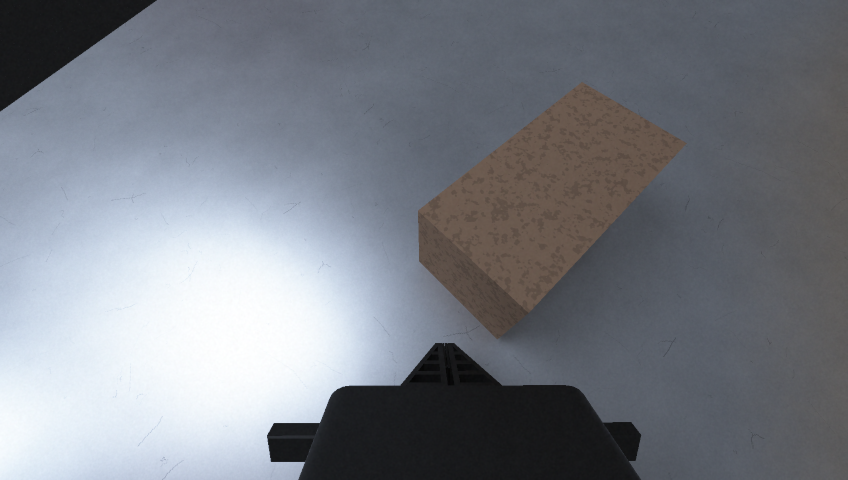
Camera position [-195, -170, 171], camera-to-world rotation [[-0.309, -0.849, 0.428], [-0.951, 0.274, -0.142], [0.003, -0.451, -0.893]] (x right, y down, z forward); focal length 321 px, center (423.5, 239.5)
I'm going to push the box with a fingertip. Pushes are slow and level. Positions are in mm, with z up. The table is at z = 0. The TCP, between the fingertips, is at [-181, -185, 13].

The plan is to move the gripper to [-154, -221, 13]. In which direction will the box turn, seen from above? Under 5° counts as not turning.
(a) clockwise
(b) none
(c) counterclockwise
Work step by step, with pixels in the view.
The push goes from [444, 357] to [493, 281].
In the view, it goes mostly up.
The center of mass is at [540, 207]. Projected to the push's height, it's at [532, 221].
The push's line passes through the center of mass.
Pushing up, through the center of mass, slides it with almost no turn.
Answer: b
